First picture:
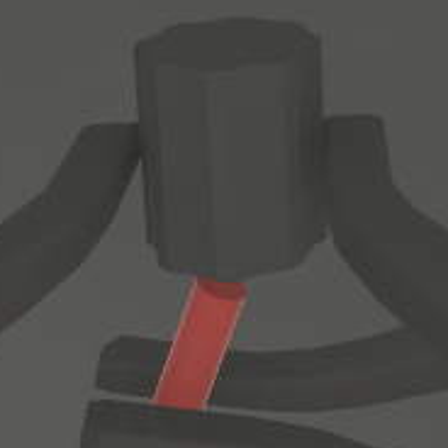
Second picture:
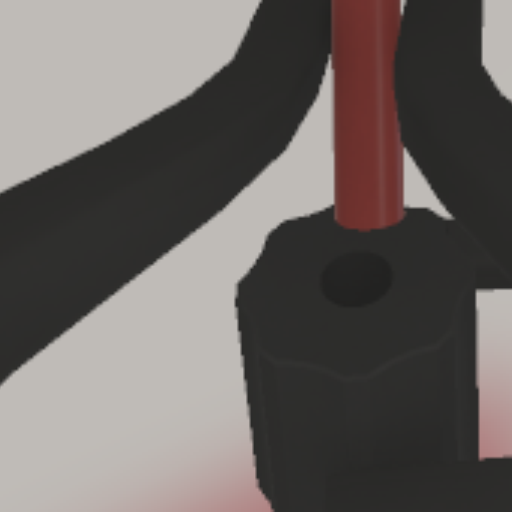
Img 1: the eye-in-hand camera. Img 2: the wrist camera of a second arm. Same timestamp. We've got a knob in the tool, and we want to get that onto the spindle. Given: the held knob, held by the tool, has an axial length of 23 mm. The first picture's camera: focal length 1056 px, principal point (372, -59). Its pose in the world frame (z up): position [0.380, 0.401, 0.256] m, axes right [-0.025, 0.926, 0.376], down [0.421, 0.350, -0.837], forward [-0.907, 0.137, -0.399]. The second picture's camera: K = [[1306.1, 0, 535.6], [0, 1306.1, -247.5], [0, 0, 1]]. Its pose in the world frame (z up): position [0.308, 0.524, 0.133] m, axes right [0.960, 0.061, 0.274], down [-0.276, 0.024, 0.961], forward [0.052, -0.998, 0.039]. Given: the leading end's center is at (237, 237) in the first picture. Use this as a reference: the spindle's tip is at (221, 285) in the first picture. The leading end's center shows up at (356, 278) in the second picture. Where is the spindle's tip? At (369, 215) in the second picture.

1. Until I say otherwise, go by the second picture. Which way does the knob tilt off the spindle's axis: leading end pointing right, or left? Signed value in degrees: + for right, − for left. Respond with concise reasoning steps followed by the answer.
Leading end at (356, 278)
20 mm back along its center line: (368, 443)
If it were straight, that would be at (360, 509)
The difference has a component of 8.5 px right
At about 11.57 px/mm, that's 8.5 / 11.57 = 0.7 mm
Its tail end leans asin(0.7 / 20) = 2° that way, so its leading end points left
Answer: -2

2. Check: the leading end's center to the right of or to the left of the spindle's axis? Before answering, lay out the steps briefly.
Leading end at (356, 278), spindle at (369, 215)
Gap along the axis ≈ 5.4 mm
Pushed straight on, it lands at (355, 215)
Its miss has a component of 14.2 px left
Scale that way ≈ 12.07 px/mm
Offset = 14.2 / 12.07 = 1.2 mm
Answer: Left

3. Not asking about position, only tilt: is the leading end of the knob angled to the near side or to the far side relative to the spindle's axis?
Near side
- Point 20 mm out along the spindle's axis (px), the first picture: (280, 123)
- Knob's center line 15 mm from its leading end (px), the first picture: (231, 110)
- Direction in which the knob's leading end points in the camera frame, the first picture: [0.02, 0.98, 0.20]
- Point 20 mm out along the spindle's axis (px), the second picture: (373, 447)
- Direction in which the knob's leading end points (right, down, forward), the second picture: [0.00, -0.91, -0.41]
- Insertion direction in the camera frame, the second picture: [-0.01, -1.00, -0.05]
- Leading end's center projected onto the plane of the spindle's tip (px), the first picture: (222, 280)

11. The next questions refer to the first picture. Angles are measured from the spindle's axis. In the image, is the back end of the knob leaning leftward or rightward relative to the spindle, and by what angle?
Leftward, 21°

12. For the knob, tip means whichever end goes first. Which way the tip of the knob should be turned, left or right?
It should be turned to the left.

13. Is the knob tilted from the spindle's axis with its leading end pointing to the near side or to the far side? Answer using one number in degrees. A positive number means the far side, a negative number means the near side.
3

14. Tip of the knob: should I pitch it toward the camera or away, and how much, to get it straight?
Toward, 3°
